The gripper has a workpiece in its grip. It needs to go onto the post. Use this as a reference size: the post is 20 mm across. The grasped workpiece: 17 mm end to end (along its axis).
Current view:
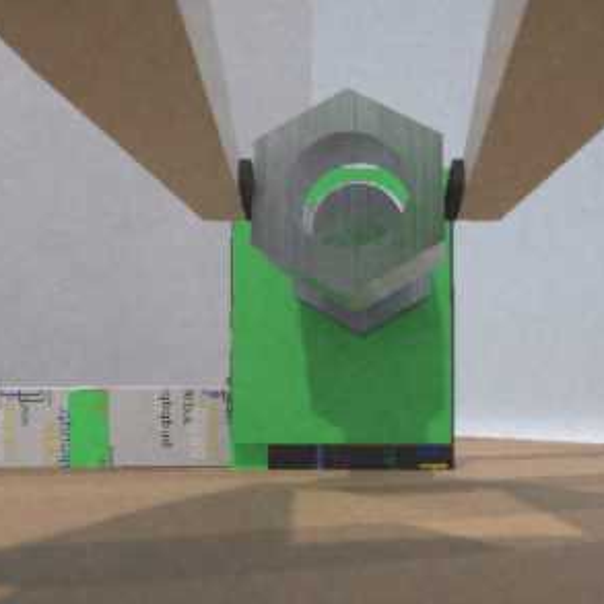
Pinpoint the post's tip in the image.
(358, 227)

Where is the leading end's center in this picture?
(357, 215)

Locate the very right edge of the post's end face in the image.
(404, 227)

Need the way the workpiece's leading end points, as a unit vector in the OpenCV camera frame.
[0.11, 0.01, 0.99]

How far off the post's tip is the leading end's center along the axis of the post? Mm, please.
Can't tell exactly when looking along the axis: about 1 to 19 mm. A side view would help.

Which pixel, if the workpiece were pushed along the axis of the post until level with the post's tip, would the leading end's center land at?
(358, 227)

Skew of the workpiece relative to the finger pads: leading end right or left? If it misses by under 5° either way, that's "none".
right

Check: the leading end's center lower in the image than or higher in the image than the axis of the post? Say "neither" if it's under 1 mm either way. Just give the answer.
neither

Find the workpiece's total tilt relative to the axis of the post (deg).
5
